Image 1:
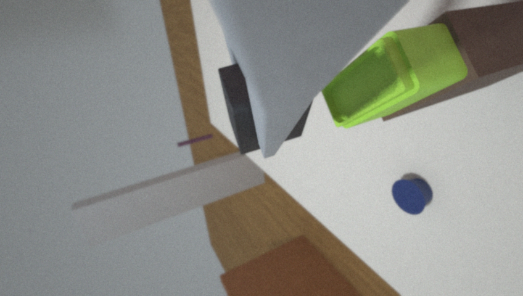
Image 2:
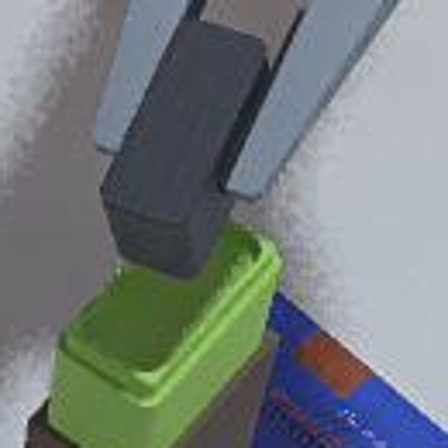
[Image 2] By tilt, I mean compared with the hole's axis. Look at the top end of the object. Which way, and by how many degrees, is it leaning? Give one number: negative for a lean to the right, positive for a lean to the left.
+9.7°
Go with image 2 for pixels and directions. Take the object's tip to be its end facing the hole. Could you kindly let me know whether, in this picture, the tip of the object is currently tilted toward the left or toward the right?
The tip is tilted toward the right.
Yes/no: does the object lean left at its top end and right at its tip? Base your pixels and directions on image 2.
yes
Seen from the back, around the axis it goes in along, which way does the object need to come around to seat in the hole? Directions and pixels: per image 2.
Clockwise
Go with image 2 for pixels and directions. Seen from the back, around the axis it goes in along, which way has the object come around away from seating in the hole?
Counterclockwise
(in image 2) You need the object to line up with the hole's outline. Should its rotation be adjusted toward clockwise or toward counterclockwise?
It should be adjusted toward clockwise.
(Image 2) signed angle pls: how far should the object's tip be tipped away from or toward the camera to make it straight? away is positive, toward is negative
-13.8°
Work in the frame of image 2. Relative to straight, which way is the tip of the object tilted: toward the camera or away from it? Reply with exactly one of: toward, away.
away
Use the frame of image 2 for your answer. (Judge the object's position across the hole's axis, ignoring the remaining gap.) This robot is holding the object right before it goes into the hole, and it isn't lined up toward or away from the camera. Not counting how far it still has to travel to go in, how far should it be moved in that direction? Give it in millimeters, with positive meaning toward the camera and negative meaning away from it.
+4.3 mm
